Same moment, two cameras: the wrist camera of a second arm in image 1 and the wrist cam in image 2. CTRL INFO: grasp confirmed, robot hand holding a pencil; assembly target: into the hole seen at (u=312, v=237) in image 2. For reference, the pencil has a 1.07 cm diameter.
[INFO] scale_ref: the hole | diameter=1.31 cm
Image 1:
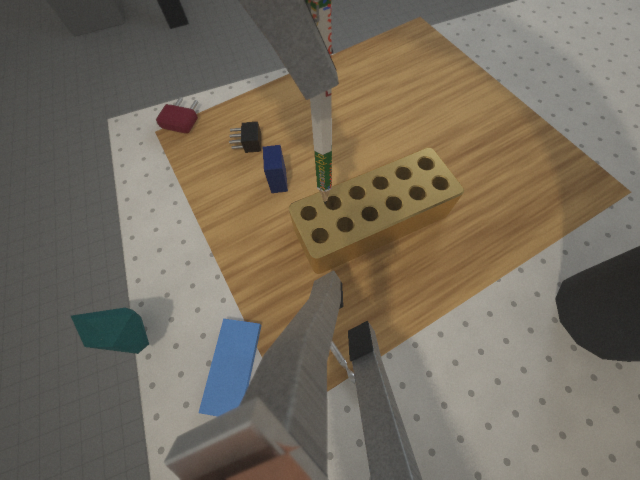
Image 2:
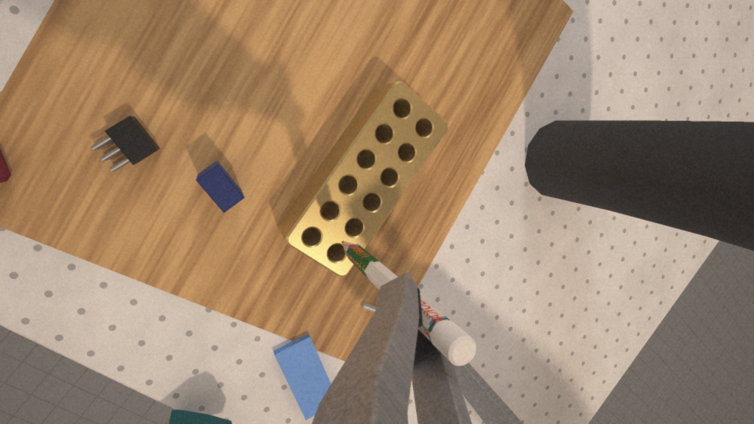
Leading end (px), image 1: (325,203)
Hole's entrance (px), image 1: (308,212)
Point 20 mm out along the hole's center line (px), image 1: (306,199)
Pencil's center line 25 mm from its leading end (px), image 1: (324,183)
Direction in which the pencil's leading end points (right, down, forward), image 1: [0.04, 0.40, 0.91]
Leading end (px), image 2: (342,241)
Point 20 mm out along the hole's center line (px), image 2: (318,244)
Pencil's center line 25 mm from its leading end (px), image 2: (354,252)
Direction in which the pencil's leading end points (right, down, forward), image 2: [-0.34, -0.18, 0.92]
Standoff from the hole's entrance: 23 mm
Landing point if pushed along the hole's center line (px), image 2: (333,233)
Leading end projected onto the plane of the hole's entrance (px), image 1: (325,218)

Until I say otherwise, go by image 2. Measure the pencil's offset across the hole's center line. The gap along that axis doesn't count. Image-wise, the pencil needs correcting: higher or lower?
Lower

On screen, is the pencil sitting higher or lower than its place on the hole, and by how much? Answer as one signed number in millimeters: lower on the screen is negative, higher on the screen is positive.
+1 mm

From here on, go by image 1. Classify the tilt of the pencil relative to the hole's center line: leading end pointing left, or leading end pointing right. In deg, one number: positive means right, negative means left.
0
